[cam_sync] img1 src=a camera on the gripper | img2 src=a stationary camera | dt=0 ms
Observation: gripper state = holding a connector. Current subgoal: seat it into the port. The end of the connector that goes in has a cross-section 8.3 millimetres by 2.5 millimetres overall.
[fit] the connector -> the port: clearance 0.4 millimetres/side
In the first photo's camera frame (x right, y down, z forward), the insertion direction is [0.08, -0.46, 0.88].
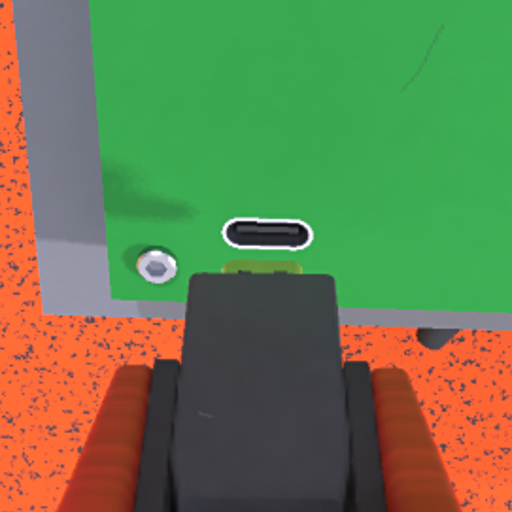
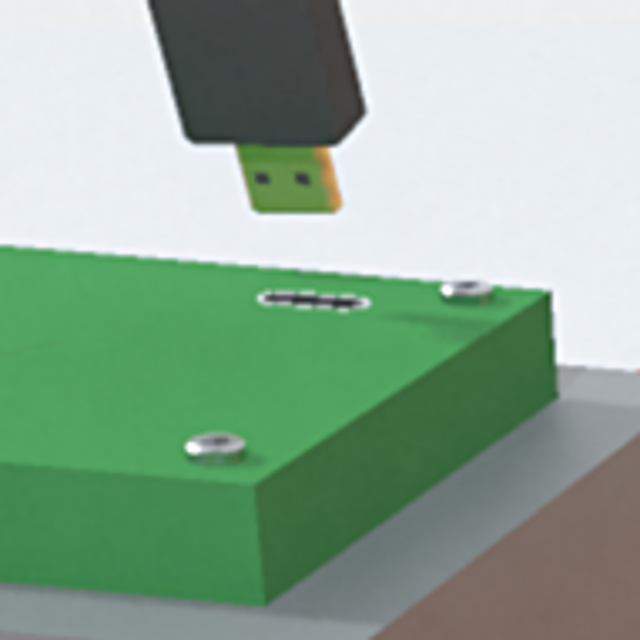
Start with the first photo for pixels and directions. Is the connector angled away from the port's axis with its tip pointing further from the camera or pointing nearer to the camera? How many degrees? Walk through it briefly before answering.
If it were straight, the connector would be seen about 38° from end-on
It's seen about 25° from end-on
Its tail end leans 38 - 25 = 13° nearer to the camera, so its tip points further from the camera
Answer: 13° further

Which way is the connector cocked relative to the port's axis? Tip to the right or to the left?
Left

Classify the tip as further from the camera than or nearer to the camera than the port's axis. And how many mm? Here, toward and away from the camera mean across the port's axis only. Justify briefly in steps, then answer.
The first photo: tip at (262, 270), port at (267, 233)
The second photo: tip at (297, 209), port at (313, 301)
Let g be the gap along the axis, d the offset away from the first photo's camera, and s the offset to the right in the first photo
s ≈ -0.1 mm
In the first photo it looks 3.8 mm out along the axis: 0.6 g + 0.8 d = 3.8
In the second photo it looks 7.6 mm out along the axis: 0.97 g + 0.21 d + 0.13 s = 7.6
Solving: g = 8.1 mm, d = -1.4 mm
Answer: 1.4 mm nearer
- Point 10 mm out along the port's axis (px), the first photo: (260, 292)
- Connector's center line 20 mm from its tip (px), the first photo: (261, 365)
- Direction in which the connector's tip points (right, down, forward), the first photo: [0.02, -0.26, 0.97]
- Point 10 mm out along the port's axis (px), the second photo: (303, 183)
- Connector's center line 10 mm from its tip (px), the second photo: (268, 97)
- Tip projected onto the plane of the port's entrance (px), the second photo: (306, 305)
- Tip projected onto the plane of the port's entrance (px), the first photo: (267, 223)

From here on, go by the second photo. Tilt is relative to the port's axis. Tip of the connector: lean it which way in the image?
Left

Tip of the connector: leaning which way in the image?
Right
